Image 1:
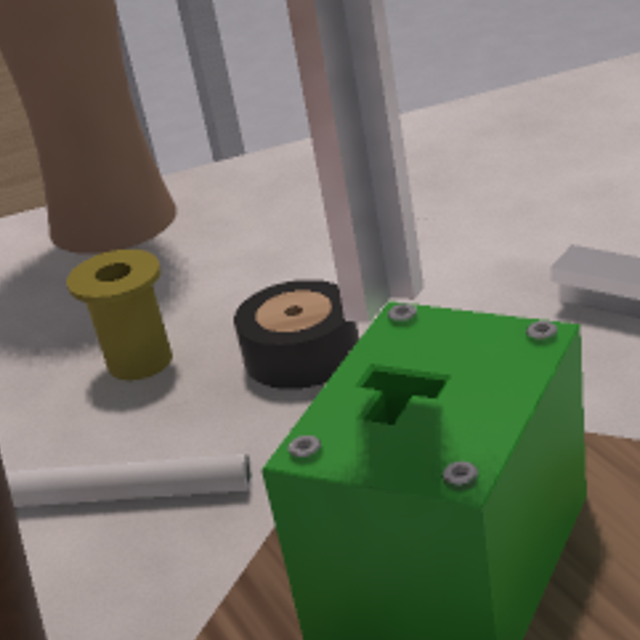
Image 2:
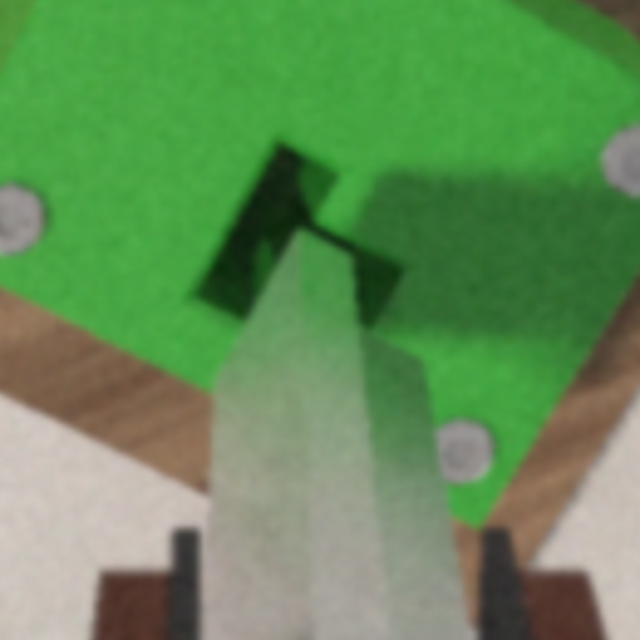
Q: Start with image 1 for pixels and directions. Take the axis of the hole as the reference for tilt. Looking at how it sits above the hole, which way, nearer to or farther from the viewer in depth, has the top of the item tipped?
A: Away from the viewer

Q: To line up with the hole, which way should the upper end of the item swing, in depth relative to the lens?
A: Toward the lens

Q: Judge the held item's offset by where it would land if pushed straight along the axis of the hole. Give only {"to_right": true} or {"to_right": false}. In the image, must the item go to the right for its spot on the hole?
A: {"to_right": true}
